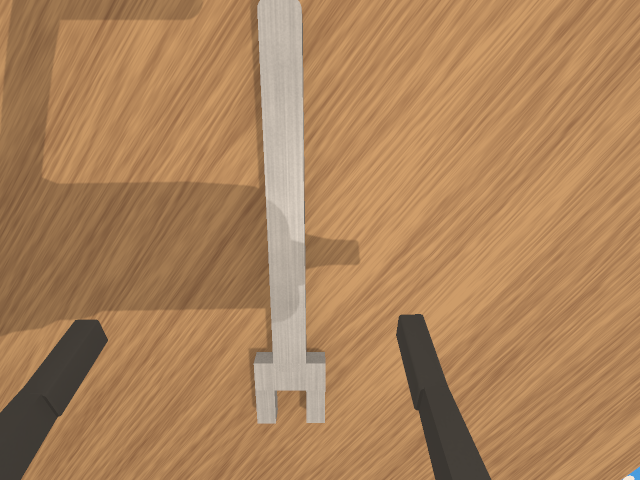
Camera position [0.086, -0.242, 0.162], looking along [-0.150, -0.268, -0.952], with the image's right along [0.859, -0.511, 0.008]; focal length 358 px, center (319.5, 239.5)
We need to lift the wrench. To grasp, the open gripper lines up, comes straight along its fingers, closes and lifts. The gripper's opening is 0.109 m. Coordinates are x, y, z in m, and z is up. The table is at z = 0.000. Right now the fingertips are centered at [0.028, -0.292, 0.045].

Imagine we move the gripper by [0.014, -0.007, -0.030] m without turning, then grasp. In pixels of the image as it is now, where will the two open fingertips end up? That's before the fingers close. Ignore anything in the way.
[175, 290] and [418, 286]

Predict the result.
The fingers miss it, and close on air.
